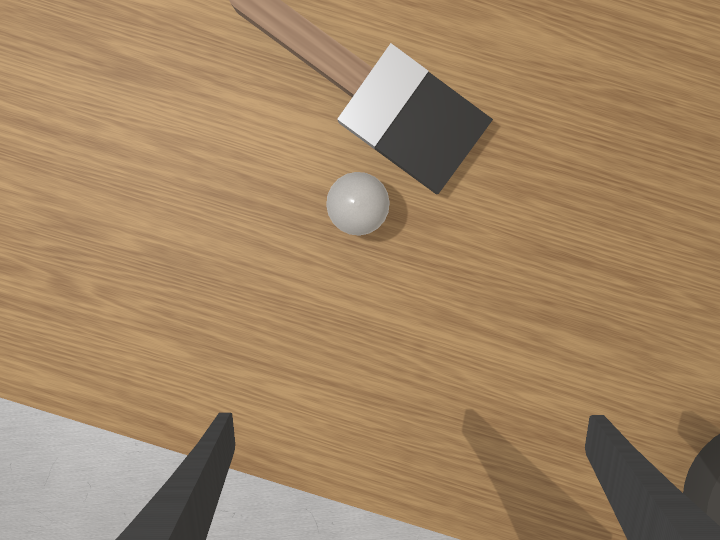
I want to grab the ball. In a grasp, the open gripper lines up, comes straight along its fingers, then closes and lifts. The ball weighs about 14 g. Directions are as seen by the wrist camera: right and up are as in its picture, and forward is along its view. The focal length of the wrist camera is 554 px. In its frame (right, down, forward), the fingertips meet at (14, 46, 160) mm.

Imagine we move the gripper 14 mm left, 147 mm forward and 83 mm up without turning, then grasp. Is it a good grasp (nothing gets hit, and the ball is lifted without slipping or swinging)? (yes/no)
yes

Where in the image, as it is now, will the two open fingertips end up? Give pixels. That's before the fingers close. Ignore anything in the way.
(268, 204) and (452, 204)

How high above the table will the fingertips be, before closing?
20 mm

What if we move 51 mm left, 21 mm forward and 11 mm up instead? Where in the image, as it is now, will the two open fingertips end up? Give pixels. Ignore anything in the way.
(94, 377) and (404, 379)

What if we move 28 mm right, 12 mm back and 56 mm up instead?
(328, 235) and (712, 235)

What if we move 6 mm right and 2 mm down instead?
(254, 434) and (608, 437)

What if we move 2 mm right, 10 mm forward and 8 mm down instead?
(249, 446) and (581, 449)

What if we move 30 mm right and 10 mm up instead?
(336, 394) and (691, 397)

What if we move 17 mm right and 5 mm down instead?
(293, 444) and (648, 447)

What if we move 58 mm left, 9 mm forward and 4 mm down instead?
(53, 433) and (384, 436)
